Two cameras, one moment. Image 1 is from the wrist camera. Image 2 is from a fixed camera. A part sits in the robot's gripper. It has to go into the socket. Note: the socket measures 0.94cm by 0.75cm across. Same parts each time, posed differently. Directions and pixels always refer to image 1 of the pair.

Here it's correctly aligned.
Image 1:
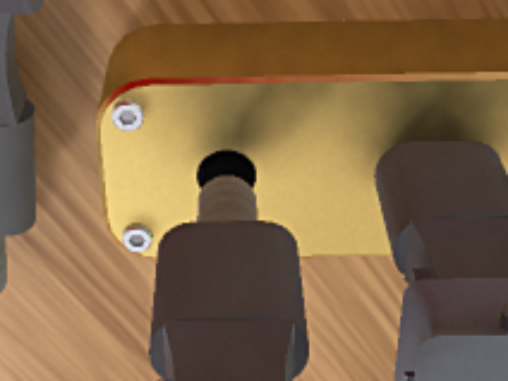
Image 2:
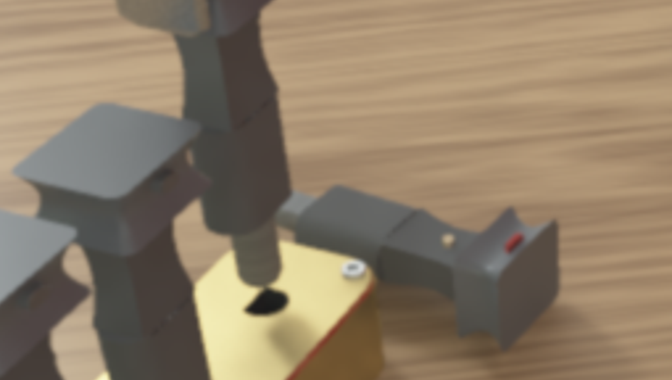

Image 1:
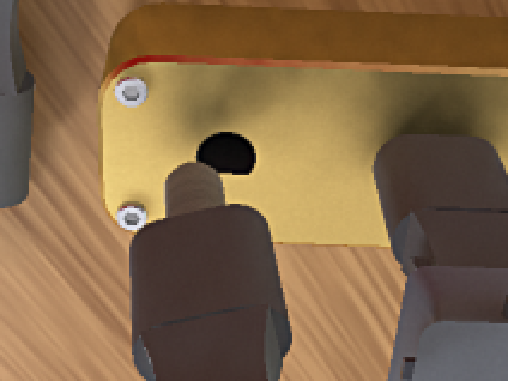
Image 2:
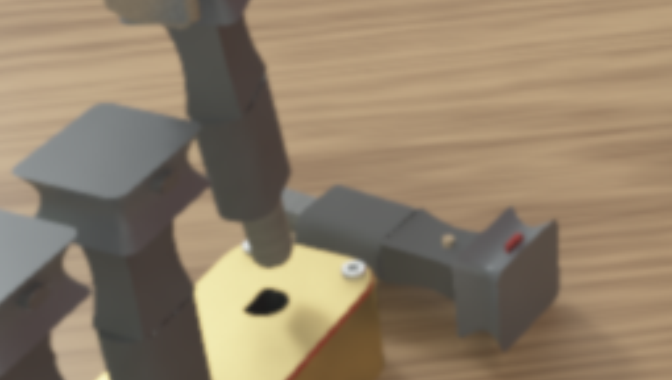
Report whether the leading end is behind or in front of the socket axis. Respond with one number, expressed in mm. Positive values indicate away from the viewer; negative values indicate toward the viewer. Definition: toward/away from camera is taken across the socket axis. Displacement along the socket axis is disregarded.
0.0

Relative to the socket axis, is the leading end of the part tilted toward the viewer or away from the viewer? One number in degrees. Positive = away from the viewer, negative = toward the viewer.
-3

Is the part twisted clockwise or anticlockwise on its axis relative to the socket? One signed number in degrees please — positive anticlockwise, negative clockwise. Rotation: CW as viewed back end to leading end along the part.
+15

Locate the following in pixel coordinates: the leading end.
[192, 181]

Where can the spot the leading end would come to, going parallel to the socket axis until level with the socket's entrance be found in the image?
[193, 157]

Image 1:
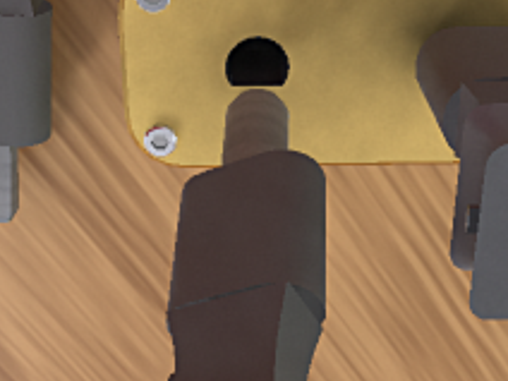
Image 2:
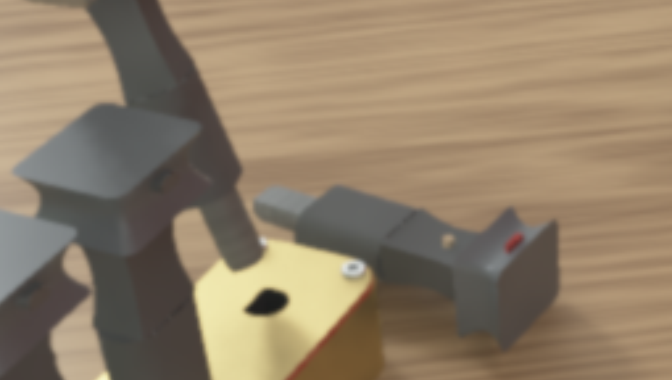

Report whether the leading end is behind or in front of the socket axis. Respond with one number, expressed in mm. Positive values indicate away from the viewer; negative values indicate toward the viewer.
+3.0

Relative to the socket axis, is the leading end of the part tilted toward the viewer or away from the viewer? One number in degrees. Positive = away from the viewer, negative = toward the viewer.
-21

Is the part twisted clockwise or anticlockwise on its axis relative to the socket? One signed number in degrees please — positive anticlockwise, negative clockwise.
+26

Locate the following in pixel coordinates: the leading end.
[258, 107]

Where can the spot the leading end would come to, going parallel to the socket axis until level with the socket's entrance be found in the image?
[256, 87]

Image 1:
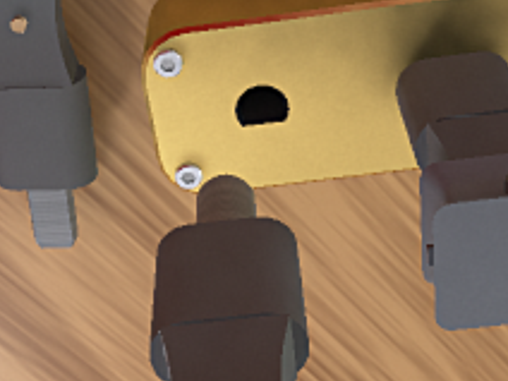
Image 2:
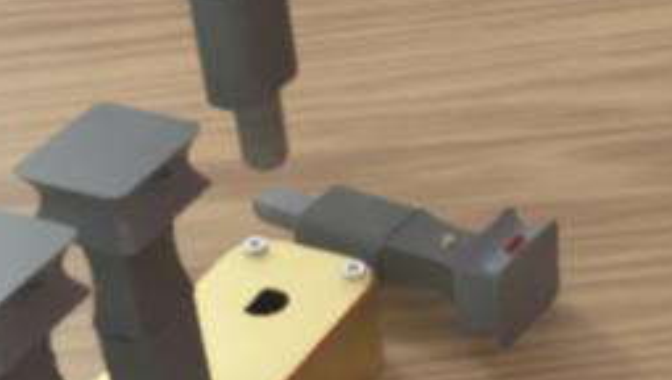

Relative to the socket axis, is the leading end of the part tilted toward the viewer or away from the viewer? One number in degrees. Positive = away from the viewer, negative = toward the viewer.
0

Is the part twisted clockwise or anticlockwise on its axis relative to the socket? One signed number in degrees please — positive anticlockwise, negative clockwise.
-1

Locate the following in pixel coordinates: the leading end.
[225, 194]

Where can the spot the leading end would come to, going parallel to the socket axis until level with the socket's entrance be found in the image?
[224, 110]

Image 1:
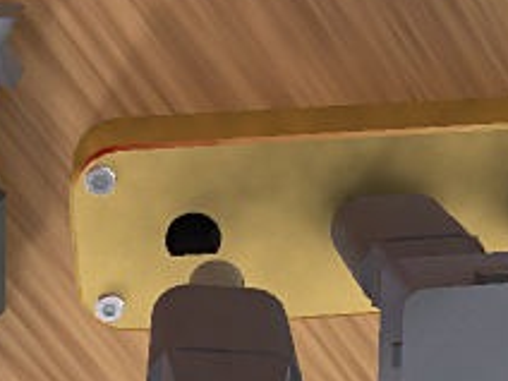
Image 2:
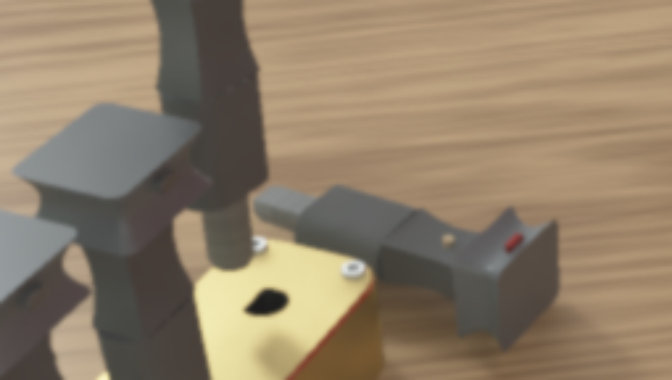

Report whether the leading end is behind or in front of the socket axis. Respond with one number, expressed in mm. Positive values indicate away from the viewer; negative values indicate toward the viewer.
+4.6

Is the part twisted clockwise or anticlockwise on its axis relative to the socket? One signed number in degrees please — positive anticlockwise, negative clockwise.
-6

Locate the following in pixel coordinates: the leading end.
[216, 282]

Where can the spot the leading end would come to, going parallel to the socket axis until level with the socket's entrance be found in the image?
[209, 260]

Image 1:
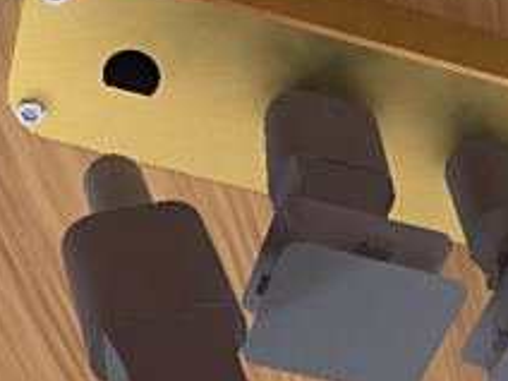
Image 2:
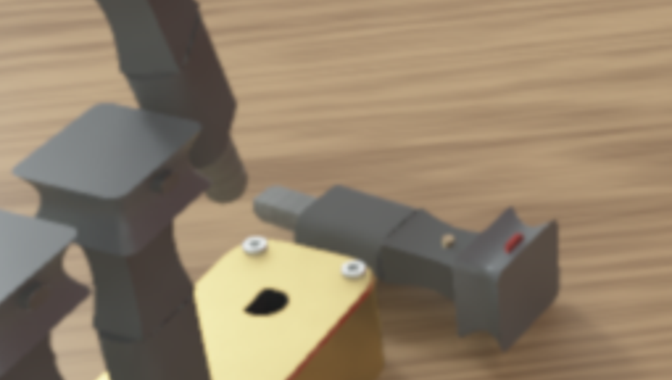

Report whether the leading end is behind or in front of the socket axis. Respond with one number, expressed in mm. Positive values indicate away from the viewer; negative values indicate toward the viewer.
+4.4

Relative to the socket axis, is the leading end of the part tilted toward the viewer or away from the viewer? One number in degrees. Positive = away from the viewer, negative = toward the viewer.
-1

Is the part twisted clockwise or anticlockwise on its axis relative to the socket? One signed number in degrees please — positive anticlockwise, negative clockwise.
+17

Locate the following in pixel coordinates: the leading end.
[110, 174]

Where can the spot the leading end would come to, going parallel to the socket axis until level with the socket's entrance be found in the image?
[123, 98]
